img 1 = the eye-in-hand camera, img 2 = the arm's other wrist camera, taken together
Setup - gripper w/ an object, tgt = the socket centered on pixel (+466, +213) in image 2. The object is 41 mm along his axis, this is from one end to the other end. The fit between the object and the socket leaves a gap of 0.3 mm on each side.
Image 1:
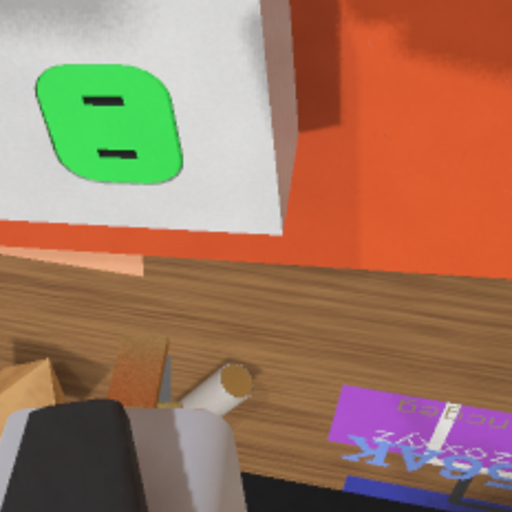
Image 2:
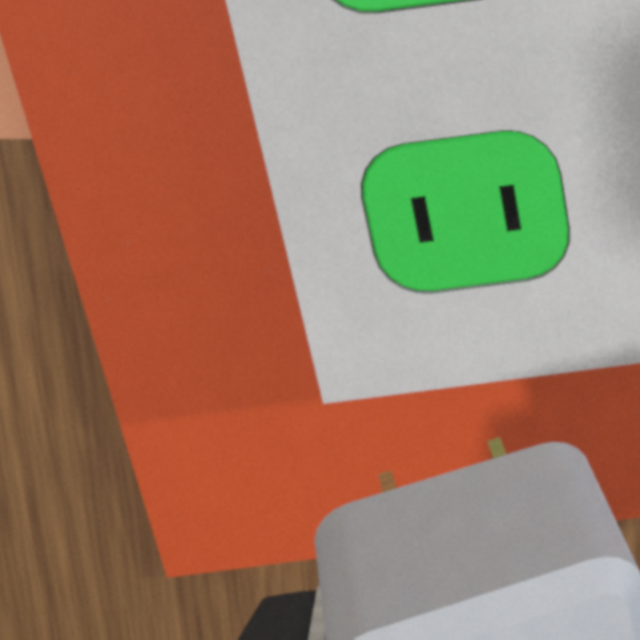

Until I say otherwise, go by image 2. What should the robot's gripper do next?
Swing the object's back end 15 degrees to the left, pivoting on its leading end. Twist it 3 degrees clockwise, as seen from its back end. Move the object 5.1 mm to the left and 15.5 mm toward the viewer. Then guide it straight in.
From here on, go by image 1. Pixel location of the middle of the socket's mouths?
(110, 128)
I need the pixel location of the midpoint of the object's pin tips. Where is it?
(153, 371)
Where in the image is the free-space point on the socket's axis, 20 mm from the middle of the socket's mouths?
(82, 220)
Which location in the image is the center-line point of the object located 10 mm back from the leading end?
(142, 425)
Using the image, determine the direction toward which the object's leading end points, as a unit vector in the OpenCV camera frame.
[0.20, -0.62, 0.76]
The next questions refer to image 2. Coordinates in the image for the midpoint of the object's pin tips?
(445, 475)
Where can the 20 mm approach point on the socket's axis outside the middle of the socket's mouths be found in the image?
(452, 265)
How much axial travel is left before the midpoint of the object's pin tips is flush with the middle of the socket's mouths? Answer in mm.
45.1 mm
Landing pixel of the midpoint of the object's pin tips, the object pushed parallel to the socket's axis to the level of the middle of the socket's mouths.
(478, 318)
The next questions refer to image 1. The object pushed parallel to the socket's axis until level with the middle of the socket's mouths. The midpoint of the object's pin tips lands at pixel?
(207, 135)
